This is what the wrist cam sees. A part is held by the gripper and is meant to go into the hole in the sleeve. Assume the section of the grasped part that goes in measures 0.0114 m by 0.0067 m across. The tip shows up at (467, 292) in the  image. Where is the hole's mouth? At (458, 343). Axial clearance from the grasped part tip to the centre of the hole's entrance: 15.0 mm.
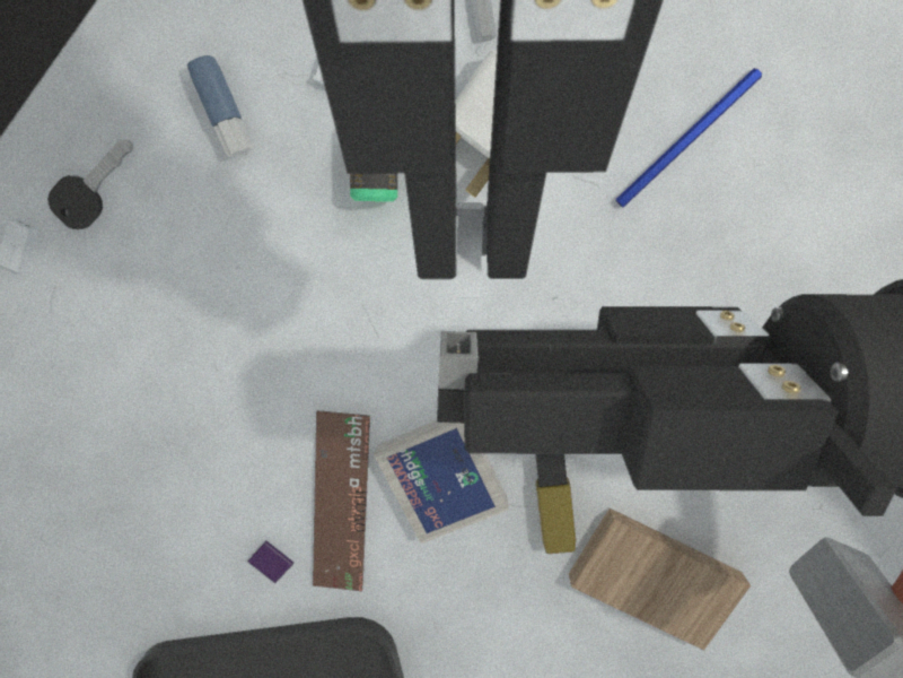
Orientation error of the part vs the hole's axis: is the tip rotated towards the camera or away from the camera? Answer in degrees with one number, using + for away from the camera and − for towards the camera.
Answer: -9
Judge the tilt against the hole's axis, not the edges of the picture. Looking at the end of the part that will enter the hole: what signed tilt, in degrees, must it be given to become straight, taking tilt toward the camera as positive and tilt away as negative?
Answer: -9°
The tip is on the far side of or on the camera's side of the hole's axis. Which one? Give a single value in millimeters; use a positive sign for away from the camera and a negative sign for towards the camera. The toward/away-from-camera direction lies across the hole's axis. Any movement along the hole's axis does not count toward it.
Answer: 3
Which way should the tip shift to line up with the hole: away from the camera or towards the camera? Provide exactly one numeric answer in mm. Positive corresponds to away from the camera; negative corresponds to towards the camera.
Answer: -3
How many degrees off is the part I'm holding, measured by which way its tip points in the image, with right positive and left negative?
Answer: 3°
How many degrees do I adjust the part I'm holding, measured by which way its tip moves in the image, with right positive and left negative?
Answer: -3°
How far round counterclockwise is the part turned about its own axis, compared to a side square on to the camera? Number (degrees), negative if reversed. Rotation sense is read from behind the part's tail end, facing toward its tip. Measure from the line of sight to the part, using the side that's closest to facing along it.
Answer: 1
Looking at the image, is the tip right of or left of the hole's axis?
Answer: Right
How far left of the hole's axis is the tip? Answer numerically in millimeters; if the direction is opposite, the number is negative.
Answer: -2
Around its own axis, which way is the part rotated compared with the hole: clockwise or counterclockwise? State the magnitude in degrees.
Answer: Clockwise, 1°
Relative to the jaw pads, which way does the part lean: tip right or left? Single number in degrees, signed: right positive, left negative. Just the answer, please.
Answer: -1
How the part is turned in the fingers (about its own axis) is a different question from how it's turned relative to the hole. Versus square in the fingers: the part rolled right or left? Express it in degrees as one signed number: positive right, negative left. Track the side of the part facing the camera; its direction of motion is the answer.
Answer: 0
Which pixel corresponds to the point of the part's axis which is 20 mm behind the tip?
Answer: (469, 222)
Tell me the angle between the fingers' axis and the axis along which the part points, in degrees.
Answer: 45°
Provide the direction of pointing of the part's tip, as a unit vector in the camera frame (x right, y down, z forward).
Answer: [-0.01, 0.94, 0.35]
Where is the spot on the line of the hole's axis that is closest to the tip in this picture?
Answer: (462, 297)
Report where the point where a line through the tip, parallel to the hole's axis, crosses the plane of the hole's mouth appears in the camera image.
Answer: (464, 338)
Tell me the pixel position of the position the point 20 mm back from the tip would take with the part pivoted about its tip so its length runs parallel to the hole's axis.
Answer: (472, 225)
